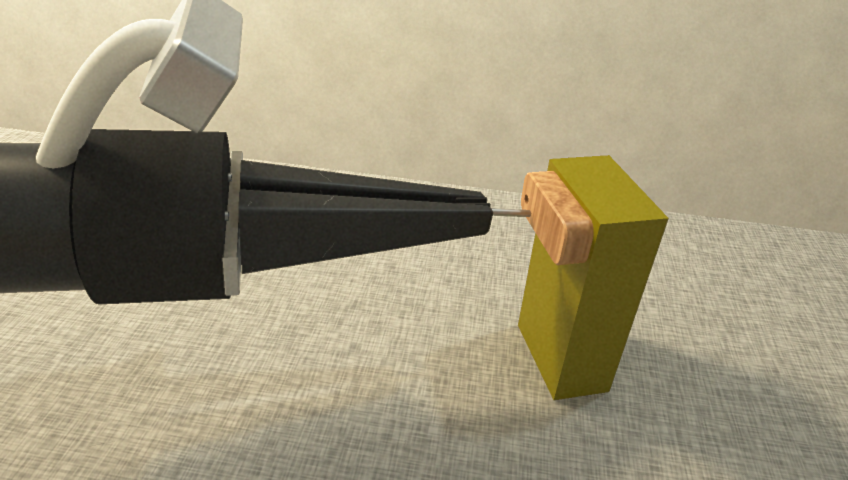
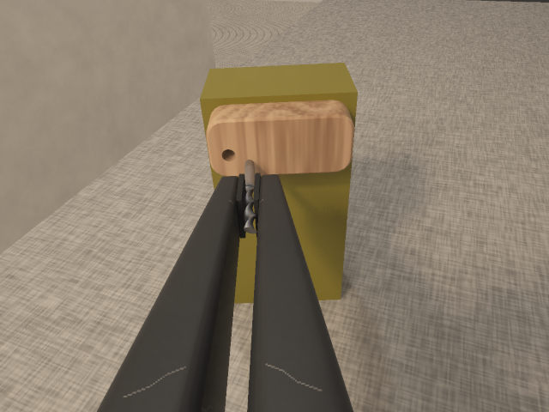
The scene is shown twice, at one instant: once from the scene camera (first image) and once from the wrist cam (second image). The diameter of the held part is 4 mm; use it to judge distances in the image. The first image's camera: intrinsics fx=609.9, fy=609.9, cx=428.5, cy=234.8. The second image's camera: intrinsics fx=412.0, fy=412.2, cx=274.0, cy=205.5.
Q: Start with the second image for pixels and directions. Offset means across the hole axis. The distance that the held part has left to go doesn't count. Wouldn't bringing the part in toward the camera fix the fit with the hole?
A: Yes
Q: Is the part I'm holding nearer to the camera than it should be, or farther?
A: It's farther than it should be.
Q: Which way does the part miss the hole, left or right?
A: right
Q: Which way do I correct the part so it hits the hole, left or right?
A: left
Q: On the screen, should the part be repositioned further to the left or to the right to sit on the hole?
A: It should be repositioned further to the left.
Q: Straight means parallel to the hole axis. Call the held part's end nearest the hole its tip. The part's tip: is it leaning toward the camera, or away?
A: away
